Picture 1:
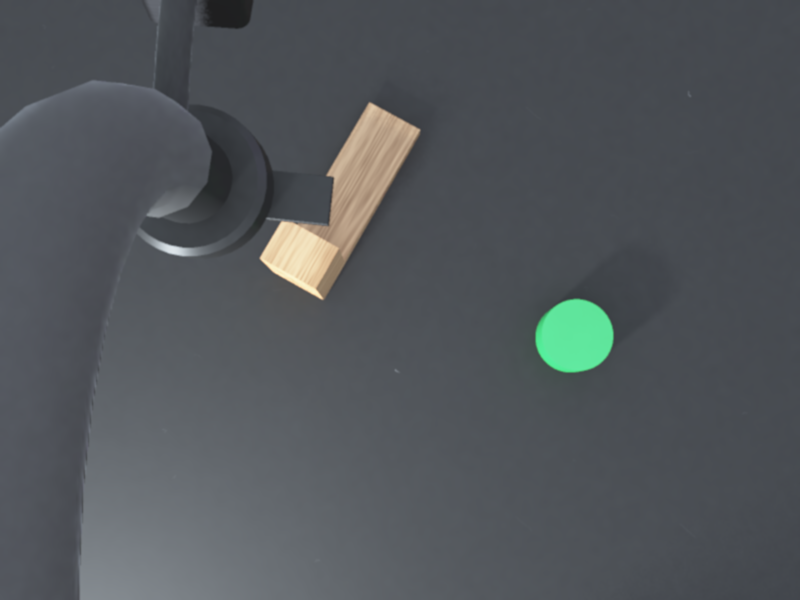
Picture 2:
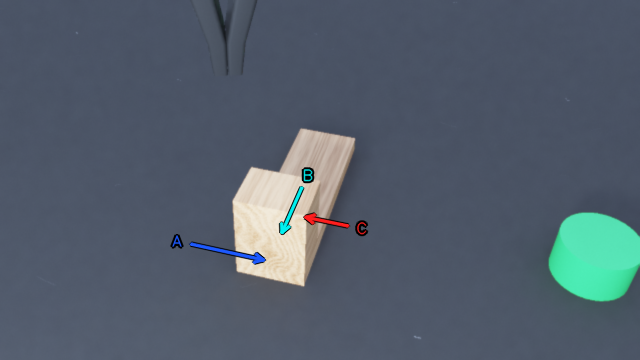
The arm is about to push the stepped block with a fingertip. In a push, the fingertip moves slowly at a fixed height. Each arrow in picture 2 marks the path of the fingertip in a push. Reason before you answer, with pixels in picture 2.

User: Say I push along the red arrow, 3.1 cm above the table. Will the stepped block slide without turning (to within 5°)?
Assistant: Center of mass: [291, 208]
Path: [347, 225] to [305, 217]
Looking along the push, its line passes 1.8 cm left of the center of mass.
Pushing on the left turns it clockwise.
Answer: No
